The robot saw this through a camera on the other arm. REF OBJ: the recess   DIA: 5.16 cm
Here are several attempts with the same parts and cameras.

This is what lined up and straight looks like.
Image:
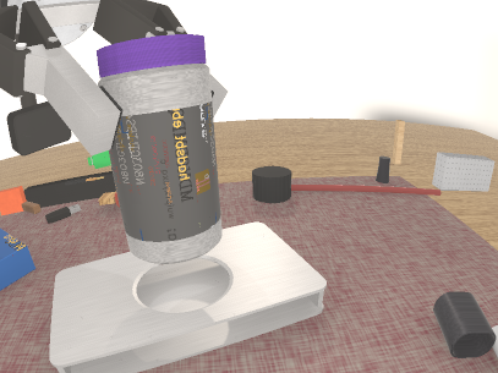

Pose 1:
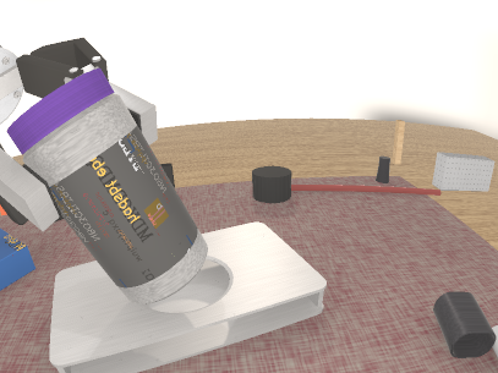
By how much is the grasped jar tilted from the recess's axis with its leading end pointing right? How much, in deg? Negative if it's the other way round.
21.3

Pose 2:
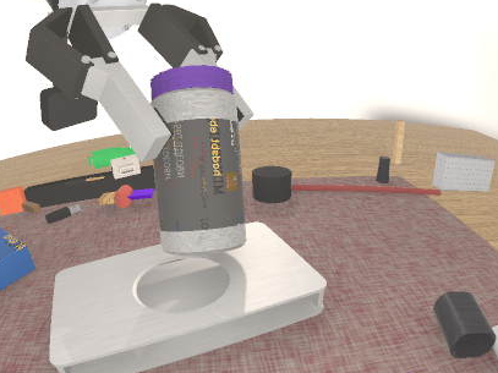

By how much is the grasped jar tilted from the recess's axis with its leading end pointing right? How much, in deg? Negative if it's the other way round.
-2.2

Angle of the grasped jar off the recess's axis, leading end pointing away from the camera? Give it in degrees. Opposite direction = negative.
-19.7
